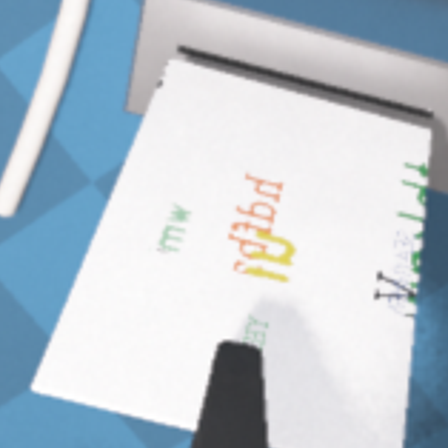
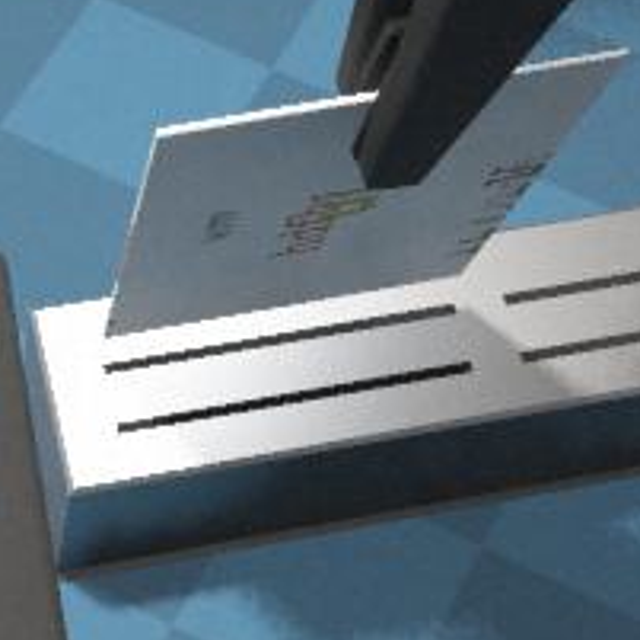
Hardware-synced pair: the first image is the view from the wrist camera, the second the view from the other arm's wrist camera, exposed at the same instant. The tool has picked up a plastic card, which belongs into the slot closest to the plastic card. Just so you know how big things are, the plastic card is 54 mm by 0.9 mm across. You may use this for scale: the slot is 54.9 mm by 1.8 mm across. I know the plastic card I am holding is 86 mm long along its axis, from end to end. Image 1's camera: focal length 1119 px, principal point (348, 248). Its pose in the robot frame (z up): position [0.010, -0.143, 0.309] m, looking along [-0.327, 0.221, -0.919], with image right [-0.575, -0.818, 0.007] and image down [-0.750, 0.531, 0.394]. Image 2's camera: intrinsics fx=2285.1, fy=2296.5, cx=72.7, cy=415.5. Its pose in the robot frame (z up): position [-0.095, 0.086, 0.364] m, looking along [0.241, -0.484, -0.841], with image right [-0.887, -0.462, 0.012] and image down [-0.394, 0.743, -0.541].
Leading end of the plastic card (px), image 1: (301, 95)
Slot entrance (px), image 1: (306, 82)
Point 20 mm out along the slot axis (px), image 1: (298, 129)
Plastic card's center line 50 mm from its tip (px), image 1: (259, 264)
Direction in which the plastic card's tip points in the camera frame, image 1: [0.11, -0.67, 0.74]
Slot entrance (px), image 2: (280, 338)
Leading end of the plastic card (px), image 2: (282, 304)
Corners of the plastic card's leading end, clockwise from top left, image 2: (111, 332), (449, 271), (450, 277), (112, 338)
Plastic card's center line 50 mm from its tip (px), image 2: (340, 196)
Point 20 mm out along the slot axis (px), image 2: (300, 284)
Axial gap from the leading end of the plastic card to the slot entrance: 9.4 mm
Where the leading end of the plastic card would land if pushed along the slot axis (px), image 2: (273, 330)
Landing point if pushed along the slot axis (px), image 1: (305, 74)

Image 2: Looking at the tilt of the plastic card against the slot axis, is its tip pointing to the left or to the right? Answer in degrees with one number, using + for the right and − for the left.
-3

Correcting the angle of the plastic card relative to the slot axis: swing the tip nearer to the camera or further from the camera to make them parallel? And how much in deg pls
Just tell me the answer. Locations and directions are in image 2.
Nearer, 7°

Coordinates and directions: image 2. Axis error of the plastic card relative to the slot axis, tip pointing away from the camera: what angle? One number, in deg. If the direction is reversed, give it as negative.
7

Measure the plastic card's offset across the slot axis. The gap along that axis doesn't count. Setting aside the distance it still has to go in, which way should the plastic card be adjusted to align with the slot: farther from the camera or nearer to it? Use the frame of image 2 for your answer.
Nearer

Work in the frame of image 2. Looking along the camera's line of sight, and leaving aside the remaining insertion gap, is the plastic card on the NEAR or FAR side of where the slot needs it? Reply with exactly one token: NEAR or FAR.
FAR
